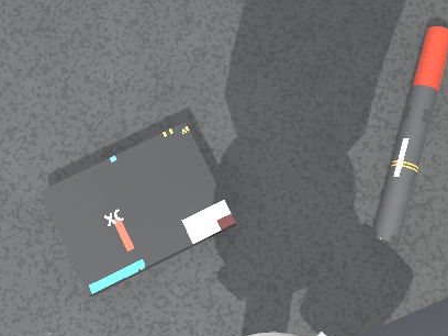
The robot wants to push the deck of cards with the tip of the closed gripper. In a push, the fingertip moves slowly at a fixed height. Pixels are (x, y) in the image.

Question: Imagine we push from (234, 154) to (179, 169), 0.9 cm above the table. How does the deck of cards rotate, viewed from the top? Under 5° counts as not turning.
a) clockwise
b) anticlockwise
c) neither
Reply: b
